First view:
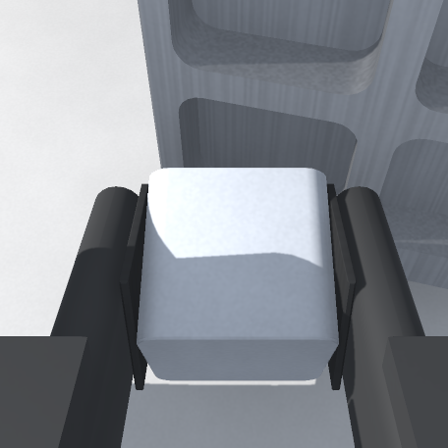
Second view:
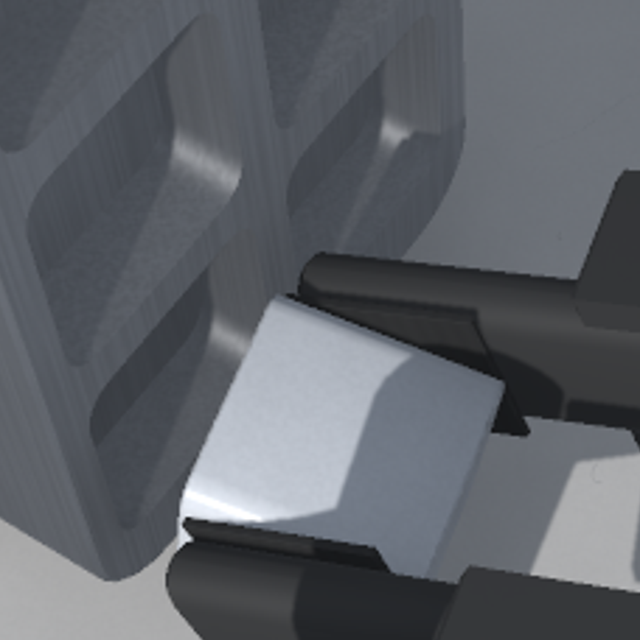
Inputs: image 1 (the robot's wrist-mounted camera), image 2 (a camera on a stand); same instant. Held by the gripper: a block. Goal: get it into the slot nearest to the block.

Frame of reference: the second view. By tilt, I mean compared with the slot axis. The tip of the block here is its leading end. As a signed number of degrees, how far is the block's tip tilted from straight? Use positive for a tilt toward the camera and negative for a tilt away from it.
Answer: +14°
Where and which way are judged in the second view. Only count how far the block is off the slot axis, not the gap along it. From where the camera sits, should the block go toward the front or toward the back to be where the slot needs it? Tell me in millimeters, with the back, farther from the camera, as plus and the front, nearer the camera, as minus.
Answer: -2.0 mm
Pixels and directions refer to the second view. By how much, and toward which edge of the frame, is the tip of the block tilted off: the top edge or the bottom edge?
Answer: 9° toward the bottom edge
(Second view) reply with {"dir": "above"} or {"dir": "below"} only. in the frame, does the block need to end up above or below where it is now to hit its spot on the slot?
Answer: {"dir": "above"}
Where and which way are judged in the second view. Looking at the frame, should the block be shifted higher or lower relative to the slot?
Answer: Higher
